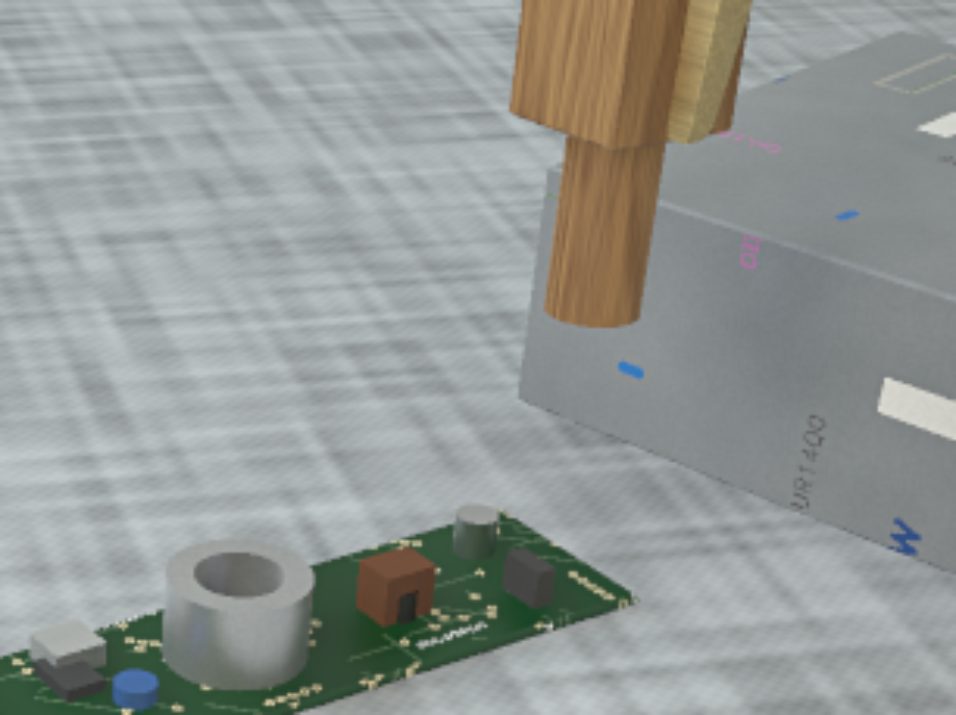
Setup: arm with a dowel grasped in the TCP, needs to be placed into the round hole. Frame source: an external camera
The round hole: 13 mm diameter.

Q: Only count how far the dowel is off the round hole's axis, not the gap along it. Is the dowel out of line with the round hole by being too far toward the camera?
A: Yes
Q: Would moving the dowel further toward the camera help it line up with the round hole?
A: No
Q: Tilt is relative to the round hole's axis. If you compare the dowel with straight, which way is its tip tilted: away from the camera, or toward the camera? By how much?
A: Toward the camera, 4.1 degrees
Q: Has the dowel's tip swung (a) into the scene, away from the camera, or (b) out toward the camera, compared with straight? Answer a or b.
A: b
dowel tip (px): (591,311)
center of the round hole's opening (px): (239,574)
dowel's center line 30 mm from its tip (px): (625,75)
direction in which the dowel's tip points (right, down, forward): [-0.01, 0.87, 0.49]
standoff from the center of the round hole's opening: 44.1 mm
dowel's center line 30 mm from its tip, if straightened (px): (626,80)
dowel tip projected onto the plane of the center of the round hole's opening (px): (547,610)
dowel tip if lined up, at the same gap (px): (259,281)
